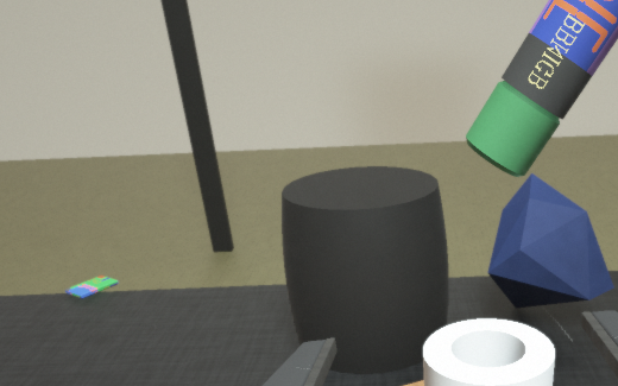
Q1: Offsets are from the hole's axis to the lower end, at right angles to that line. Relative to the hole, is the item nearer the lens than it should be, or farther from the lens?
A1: Farther
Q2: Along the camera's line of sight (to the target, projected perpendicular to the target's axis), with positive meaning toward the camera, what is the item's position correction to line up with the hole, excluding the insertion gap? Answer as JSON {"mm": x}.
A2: {"mm": 2}
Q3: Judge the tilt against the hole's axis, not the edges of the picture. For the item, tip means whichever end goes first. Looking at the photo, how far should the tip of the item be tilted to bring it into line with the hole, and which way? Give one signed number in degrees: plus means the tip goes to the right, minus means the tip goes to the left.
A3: 32.7°
